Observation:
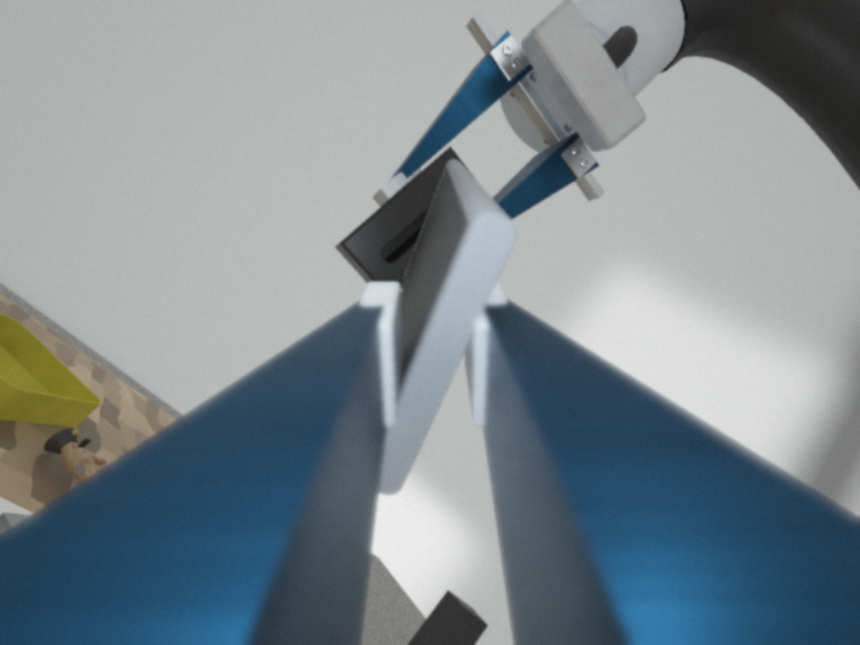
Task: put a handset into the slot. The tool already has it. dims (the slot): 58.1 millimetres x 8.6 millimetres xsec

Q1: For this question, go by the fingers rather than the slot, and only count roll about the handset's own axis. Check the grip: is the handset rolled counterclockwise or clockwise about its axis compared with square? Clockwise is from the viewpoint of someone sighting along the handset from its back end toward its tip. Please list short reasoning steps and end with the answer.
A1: Across its tip, its midline runs from (424, 220) to (439, 226)
Square in the fingers, that would run from (424, 223) to (440, 223)
So it's rolled about 22° clockwise
Final answer: Clockwise
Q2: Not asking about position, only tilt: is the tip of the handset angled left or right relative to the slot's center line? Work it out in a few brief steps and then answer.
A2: Tip at (432, 223)
50 mm back along its center line: (432, 250)
If it were straight, that would be at (468, 211)
The difference has a component of 33.1 px left
At about 2.84 px/mm, that's 33.1 / 2.84 = 11.7 mm
Its back end leans asin(11.7 / 50) = 14° that way, so its tip points right
Final answer: Right
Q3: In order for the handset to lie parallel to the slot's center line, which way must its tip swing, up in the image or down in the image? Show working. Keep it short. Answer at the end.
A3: Tip at (432, 223)
50 mm back along its center line: (432, 250)
If it were straight, that would be at (468, 211)
The difference has a component of 39.5 px down in the image
At about 3.0 px/mm, that's 39.5 / 3.0 = 13.2 mm
Its back end leans asin(13.2 / 50) = 15° that way, so its tip points up in the image
Final answer: Down
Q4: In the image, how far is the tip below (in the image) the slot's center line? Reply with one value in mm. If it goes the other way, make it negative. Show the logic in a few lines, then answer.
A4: Tip at (432, 223), slot at (427, 221)
Gap along the axis ≈ 32.2 mm
Pushed straight in, it lands at (416, 229)
Its miss has a component of 8.4 px down in the image
Scale that way ≈ 2.02 px/mm
Offset = 8.4 / 2.02 = 4.2 mm
Final answer: 4.2
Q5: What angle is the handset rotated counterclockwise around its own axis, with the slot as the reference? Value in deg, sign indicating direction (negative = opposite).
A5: 30
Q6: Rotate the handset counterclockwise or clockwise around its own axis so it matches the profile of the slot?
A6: Clockwise
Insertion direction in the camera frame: [-0.24, -0.11, 0.96]
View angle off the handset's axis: 10°
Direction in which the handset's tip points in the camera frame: [0.00, -0.38, 0.93]
